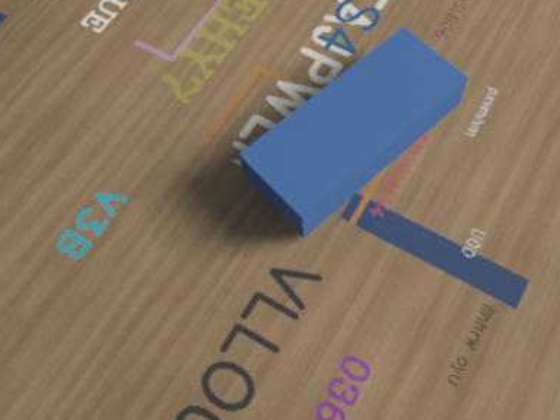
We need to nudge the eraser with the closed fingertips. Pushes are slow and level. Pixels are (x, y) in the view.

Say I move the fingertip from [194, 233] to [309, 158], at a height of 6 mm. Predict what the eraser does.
It slides along with almost no turn.

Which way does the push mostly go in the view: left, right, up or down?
right
